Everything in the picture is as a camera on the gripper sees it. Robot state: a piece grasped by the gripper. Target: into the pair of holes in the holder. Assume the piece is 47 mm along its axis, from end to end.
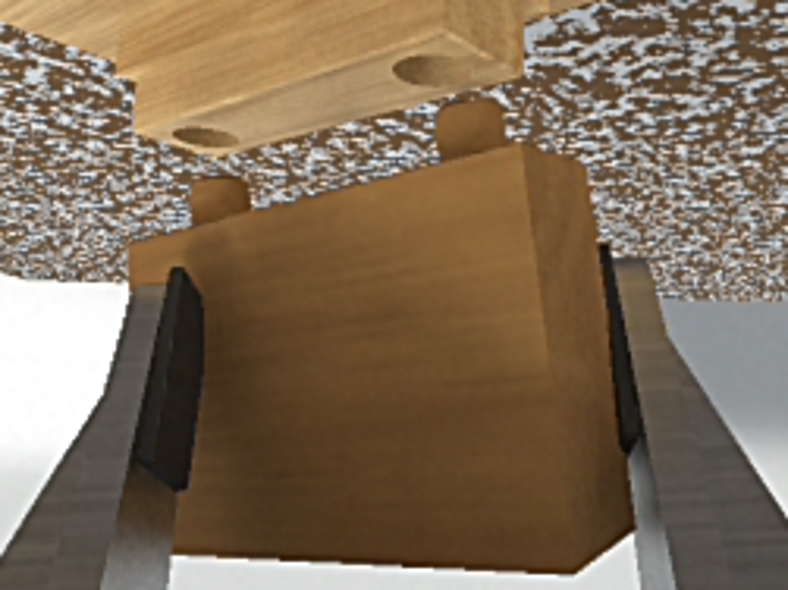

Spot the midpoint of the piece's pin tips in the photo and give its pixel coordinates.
(330, 147)

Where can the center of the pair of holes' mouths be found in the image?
(306, 108)

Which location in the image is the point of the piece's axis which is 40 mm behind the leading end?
(363, 483)

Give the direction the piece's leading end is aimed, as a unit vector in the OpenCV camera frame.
[-0.12, -0.99, 0.12]

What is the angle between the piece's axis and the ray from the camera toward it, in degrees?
75.4°

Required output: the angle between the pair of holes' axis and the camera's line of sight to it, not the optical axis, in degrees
70.5°

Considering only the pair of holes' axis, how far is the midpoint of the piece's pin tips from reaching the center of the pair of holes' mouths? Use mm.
4 mm

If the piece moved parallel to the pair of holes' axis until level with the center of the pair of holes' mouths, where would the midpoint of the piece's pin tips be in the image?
(332, 117)

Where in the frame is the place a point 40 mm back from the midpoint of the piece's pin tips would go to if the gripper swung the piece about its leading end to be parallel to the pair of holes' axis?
(312, 489)

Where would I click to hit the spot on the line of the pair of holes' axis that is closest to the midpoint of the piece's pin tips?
(304, 140)

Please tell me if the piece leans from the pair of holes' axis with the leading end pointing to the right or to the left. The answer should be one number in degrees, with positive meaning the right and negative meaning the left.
-8.4

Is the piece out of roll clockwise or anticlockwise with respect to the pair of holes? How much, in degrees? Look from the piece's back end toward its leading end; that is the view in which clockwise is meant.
Clockwise, 5.3°

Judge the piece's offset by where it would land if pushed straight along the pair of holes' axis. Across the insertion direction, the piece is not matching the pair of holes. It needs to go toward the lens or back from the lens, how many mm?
Toward the lens, 2 mm.

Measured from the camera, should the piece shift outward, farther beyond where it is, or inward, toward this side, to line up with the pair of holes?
Inward

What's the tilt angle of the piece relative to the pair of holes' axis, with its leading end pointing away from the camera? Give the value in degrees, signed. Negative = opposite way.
-2.1

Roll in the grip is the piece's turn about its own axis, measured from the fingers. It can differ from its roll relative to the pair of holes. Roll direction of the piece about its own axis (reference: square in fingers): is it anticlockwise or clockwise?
Anticlockwise

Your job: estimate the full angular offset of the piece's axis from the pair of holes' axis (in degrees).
8.6°
